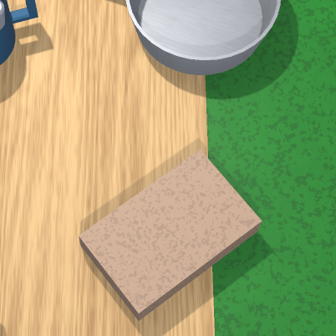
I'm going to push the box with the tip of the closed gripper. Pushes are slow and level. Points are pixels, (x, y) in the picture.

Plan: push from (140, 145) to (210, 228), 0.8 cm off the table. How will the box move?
It slides, and turns clockwise by about 35° (seen from above).
